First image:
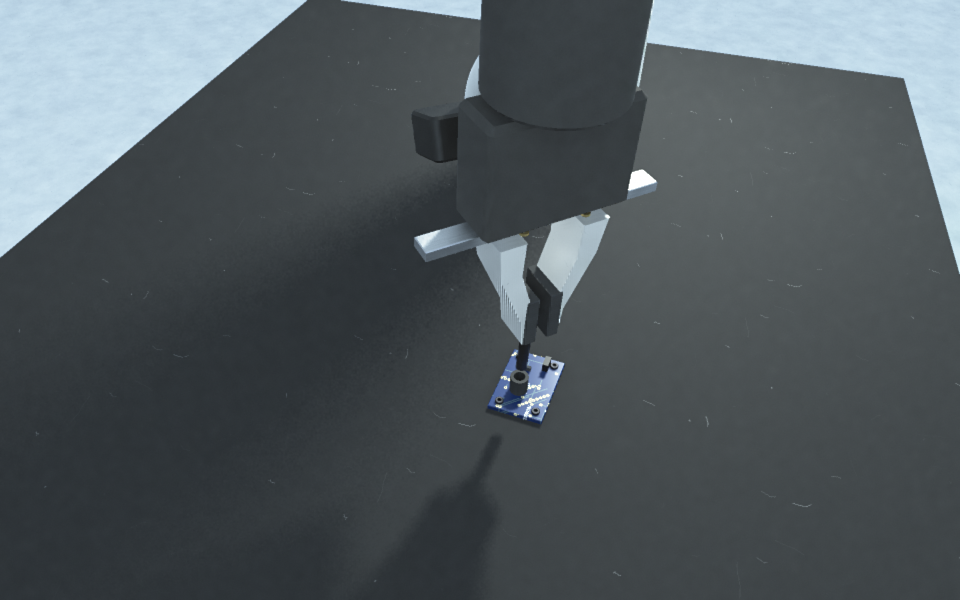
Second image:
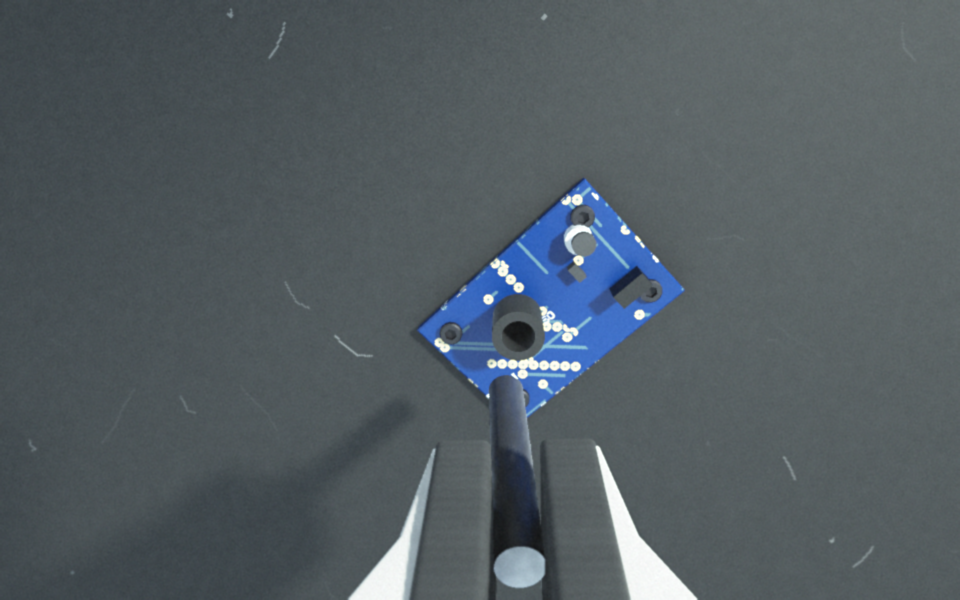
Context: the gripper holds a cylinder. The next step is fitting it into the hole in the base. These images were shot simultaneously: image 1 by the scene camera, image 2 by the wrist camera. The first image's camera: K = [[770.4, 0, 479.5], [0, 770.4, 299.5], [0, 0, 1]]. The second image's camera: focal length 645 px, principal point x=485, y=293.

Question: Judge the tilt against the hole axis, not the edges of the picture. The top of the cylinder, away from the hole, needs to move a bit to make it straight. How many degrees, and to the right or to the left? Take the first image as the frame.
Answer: 2.9° to the left
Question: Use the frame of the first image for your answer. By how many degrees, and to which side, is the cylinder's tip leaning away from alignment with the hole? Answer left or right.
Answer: 2.9 degrees, left
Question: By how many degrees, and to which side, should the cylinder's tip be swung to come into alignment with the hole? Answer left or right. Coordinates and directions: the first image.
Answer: 2.9 degrees, right
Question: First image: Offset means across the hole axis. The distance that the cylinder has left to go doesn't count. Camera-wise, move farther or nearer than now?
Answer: Farther
